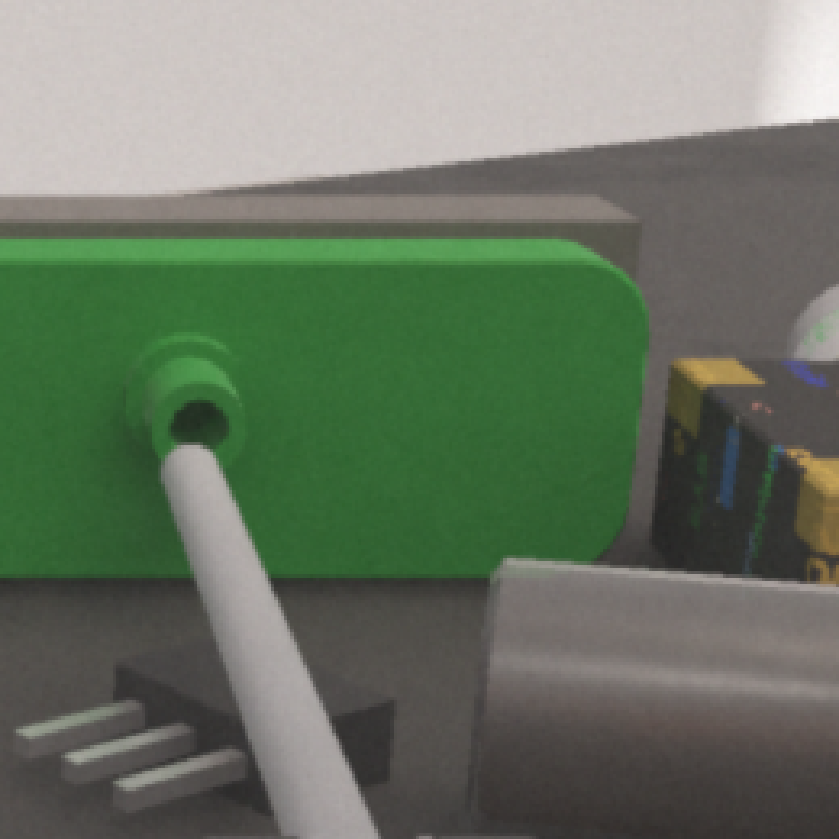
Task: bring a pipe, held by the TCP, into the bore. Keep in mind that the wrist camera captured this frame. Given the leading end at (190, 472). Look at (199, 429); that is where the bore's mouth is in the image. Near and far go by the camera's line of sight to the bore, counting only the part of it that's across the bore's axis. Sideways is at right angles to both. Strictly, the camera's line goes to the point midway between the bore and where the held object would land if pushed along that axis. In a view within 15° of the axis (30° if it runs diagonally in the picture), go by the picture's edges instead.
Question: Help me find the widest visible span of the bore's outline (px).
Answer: 57

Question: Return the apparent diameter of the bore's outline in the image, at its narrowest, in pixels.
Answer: 54

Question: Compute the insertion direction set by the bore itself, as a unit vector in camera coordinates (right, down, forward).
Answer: [0.00, -0.37, 0.93]

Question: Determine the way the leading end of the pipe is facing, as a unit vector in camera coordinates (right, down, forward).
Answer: [0.00, -0.37, 0.93]

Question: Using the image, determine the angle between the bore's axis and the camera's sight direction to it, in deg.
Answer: 16

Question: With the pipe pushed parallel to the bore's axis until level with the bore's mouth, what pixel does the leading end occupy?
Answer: (173, 429)
